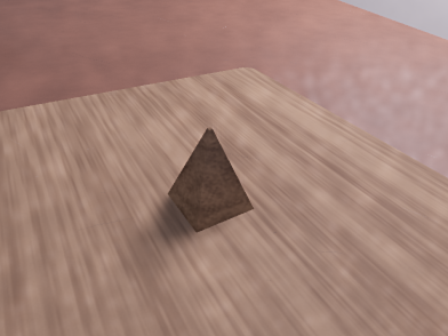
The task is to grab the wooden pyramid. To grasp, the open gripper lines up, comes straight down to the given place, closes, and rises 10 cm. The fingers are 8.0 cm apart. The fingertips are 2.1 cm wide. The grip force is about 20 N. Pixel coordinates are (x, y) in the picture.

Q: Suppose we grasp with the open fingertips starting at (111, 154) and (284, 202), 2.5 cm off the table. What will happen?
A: It slips out as the fingers close.
